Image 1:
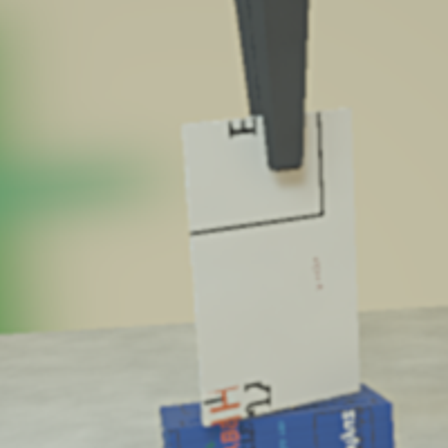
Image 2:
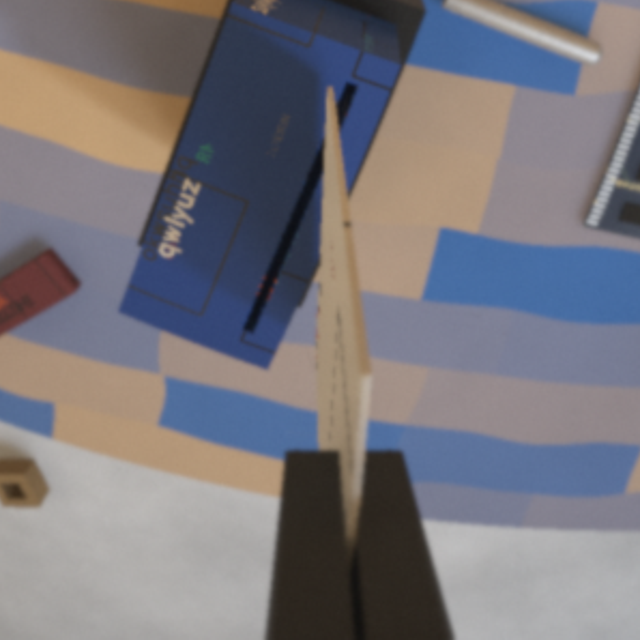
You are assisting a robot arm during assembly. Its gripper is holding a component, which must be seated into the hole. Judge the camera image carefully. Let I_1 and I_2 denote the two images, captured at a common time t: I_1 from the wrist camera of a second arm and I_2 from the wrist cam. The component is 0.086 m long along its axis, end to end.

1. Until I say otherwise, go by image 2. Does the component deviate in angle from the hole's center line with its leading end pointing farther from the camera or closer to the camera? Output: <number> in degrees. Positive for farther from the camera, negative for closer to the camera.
-0.6
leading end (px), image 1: (284, 407)
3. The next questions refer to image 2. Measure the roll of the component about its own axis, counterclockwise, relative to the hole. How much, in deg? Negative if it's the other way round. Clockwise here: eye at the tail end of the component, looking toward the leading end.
18.5
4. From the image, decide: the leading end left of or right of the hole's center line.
right
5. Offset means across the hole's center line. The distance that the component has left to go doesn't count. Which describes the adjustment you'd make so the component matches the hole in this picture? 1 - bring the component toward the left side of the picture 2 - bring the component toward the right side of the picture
1
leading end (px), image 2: (323, 226)
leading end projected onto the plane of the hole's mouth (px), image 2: (324, 221)
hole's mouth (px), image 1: (278, 410)
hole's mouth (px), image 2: (297, 216)
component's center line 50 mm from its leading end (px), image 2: (333, 384)
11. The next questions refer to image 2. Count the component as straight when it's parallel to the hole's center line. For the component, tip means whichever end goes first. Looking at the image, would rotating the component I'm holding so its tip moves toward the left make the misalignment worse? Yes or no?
Yes
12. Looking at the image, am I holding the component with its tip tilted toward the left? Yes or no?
Yes
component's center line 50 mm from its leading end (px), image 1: (276, 243)
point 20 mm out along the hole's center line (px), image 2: (285, 263)
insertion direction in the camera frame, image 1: [0.09, 0.98, 0.17]
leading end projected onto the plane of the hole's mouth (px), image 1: (284, 413)
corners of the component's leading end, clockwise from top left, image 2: (327, 93), (332, 94), (320, 341), (315, 341)
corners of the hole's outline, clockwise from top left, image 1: (189, 420), (364, 399), (366, 401), (190, 421)
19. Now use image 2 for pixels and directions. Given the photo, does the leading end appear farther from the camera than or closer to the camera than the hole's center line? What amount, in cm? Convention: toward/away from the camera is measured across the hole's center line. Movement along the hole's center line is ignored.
farther, 0.01 cm
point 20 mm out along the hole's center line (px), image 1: (273, 346)
